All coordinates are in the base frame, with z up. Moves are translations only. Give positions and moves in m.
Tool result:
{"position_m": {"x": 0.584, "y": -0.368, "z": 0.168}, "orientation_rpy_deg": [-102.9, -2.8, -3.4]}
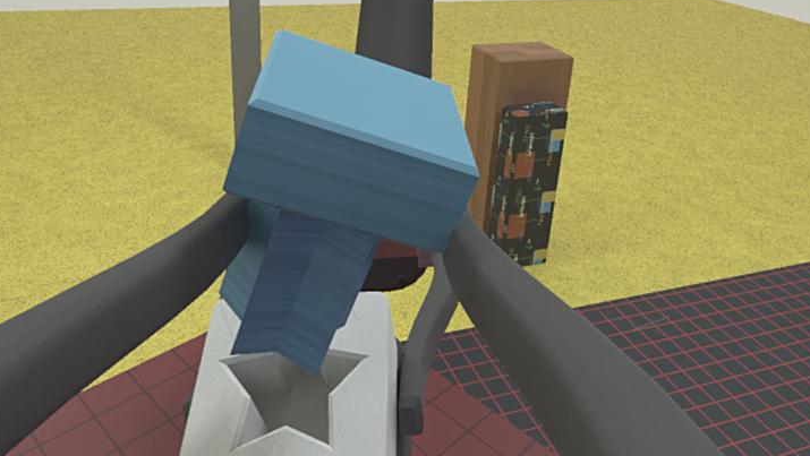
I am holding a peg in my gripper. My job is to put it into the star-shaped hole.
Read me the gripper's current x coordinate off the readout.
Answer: 0.584 m
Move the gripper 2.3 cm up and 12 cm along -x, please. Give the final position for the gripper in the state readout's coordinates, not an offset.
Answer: {"x": 0.464, "y": -0.368, "z": 0.191}
